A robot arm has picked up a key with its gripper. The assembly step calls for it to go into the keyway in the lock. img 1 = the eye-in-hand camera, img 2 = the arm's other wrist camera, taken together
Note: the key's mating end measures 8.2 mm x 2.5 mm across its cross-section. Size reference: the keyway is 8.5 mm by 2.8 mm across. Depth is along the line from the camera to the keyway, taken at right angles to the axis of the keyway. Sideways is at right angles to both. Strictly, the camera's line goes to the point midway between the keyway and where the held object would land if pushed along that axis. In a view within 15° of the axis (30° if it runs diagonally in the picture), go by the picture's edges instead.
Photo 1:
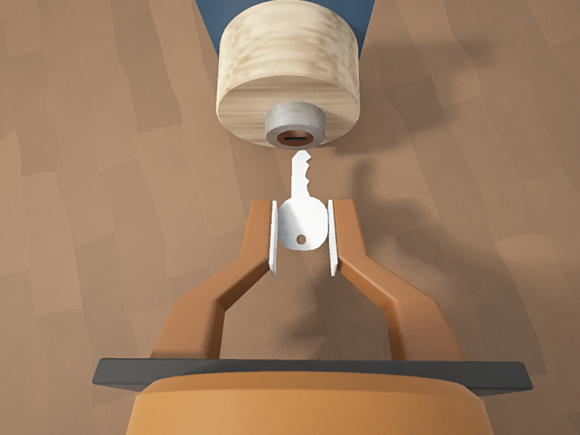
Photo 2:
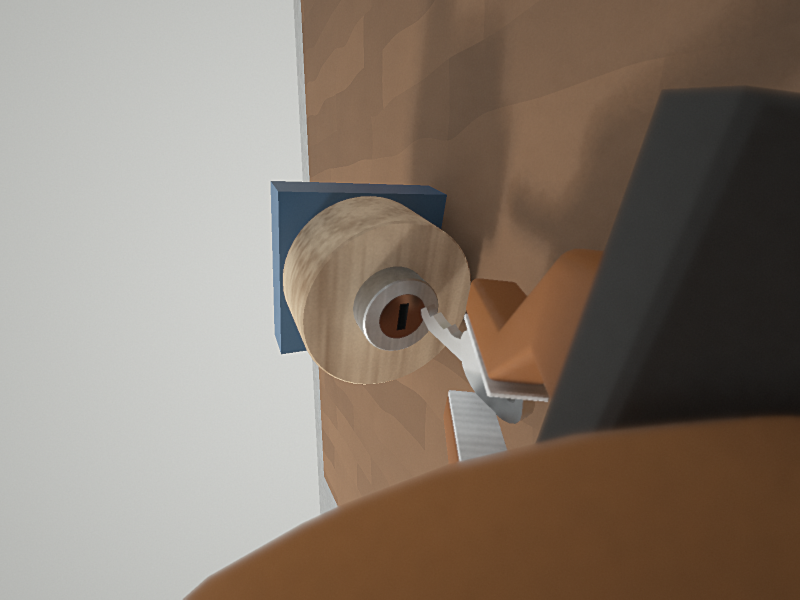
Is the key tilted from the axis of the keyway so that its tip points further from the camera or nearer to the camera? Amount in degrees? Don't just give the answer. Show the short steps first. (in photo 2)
Tip at (425, 311)
30 mm back along its center line: (498, 375)
If it were straight, that would be at (490, 378)
The difference has a component of 4.3 px further from the camera
At about 2.77 px/mm, that's 4.3 / 2.77 = 1.6 mm
Its rear end leans asin(1.6 / 30) = 3° that way, so its tip points nearer to the camera
Final answer: Nearer, 3°
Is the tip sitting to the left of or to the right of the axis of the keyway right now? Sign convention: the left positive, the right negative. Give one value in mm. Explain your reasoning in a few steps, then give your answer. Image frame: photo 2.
Tip at (425, 311), keyway at (402, 316)
Gap along the axis ≈ 3.2 mm
Pushed straight in, it lands at (420, 305)
Its miss has a component of 20.2 px to the right
Scale that way ≈ 3.58 px/mm
Offset = 20.2 / 3.58 = 5.6 mm
Final answer: -5.6
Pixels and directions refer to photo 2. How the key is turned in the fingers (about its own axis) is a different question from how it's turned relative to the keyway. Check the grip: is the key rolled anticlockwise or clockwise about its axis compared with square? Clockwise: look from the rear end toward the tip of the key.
Anticlockwise
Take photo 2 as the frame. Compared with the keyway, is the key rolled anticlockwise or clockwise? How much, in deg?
Anticlockwise, 16°
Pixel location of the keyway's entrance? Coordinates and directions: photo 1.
(295, 138)
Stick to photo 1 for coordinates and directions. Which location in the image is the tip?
(302, 151)
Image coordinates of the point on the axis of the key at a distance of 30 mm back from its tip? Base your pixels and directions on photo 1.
(302, 226)
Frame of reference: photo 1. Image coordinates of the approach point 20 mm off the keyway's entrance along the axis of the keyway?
(294, 188)
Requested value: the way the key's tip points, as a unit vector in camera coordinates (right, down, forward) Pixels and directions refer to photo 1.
[0.01, -1.00, 0.10]
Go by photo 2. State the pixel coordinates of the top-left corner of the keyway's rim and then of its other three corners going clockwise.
(399, 303), (409, 302), (405, 329), (396, 330)
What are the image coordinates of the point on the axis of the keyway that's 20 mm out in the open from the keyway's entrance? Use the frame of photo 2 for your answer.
(437, 357)
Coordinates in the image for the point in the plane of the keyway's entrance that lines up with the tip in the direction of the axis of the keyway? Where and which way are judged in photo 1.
(302, 144)
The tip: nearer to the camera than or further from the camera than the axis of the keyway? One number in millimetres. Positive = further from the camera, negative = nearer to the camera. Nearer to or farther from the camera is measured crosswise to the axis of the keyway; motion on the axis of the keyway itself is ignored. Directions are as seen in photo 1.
5.0
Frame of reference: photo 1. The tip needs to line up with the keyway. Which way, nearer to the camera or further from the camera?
Nearer
